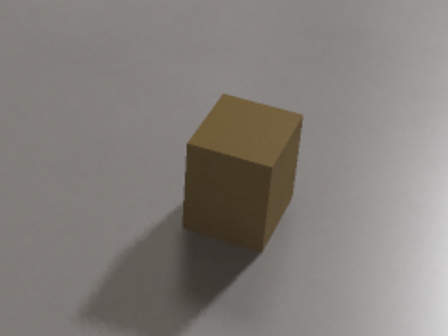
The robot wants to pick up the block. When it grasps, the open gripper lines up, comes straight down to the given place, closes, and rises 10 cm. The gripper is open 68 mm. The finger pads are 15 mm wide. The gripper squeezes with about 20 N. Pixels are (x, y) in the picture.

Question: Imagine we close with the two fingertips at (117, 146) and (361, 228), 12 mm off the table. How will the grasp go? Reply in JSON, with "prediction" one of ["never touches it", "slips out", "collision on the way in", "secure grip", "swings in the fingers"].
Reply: {"prediction": "secure grip"}
